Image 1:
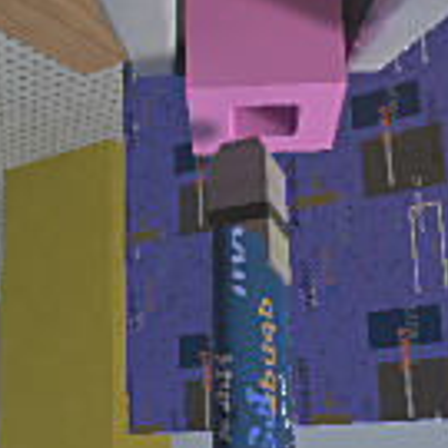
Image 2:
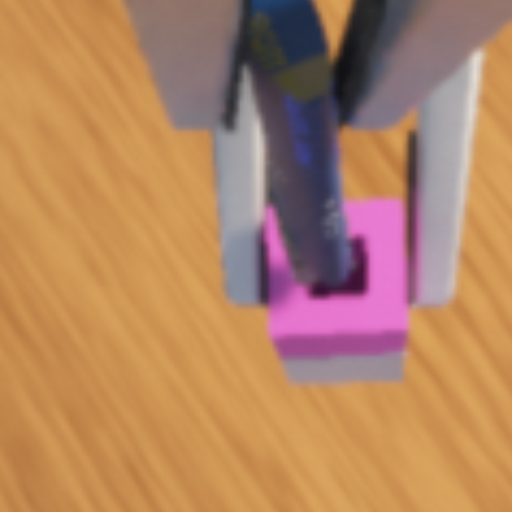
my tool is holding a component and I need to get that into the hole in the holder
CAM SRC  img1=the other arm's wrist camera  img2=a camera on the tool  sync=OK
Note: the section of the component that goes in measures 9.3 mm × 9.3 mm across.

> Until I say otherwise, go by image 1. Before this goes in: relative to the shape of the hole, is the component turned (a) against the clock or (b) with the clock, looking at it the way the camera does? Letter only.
a
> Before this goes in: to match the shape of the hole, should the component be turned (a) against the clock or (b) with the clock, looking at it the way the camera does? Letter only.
b
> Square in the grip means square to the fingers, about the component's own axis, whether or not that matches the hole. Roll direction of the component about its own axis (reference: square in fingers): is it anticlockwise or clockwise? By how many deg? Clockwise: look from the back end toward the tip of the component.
anticlockwise, 18 degrees
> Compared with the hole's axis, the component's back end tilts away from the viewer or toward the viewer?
toward
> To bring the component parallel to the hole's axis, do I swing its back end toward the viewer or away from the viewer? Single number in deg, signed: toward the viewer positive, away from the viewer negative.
-6
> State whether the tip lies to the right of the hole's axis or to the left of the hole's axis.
left
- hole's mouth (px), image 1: [263, 121]
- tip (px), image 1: [245, 148]
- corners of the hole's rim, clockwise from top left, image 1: [228, 106], [301, 103], [296, 135], [229, 137]
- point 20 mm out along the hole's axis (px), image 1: [269, 246]
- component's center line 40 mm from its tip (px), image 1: [254, 410]
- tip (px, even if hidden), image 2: [317, 260]
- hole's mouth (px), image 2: [335, 267]
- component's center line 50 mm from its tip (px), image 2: [292, 107]
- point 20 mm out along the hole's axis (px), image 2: [331, 229]
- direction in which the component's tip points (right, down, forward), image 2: [0.19, 0.29, 0.94]
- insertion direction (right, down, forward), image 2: [0.19, 0.19, 0.96]
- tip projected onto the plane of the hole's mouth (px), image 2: [318, 268]
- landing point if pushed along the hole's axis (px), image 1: [244, 122]
